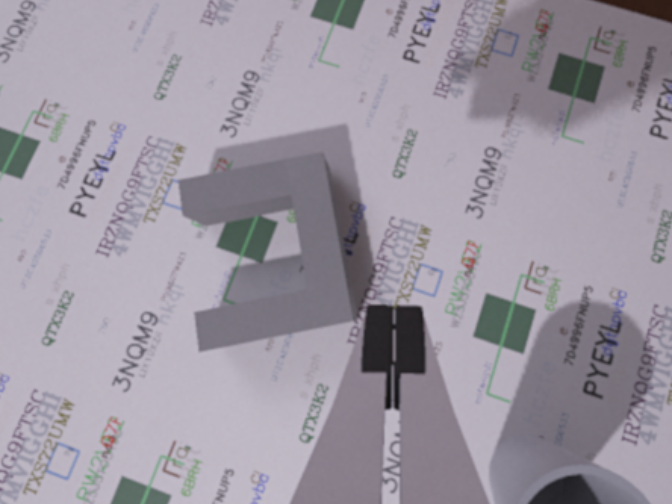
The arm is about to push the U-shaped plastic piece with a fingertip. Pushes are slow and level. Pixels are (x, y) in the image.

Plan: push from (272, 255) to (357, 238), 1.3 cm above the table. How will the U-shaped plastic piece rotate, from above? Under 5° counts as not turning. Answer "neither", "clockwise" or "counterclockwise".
neither
